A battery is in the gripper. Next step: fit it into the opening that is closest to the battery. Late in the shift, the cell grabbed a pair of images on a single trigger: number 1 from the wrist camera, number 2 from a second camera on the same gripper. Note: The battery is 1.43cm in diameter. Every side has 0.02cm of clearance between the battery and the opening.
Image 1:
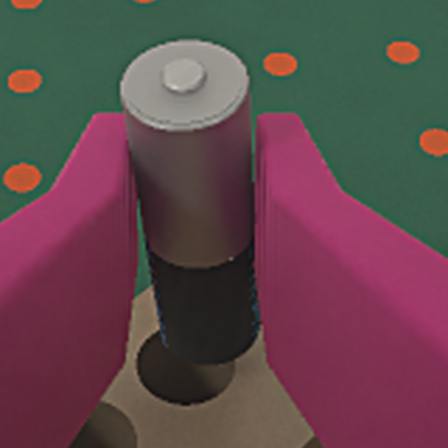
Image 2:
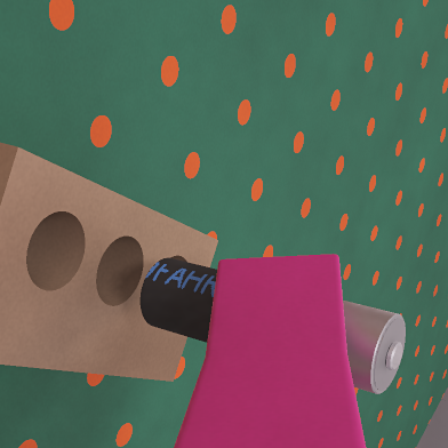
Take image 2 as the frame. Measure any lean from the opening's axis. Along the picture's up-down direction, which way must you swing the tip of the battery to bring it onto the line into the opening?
Upward

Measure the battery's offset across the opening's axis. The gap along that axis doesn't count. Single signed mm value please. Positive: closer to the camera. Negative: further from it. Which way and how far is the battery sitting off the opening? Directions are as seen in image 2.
-4

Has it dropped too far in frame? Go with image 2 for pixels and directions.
Yes

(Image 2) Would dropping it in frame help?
No

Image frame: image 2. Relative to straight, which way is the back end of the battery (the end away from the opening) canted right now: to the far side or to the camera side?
Camera side

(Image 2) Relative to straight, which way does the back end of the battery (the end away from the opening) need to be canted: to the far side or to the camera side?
Far side

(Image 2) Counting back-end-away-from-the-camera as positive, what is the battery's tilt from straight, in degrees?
-2.7 degrees
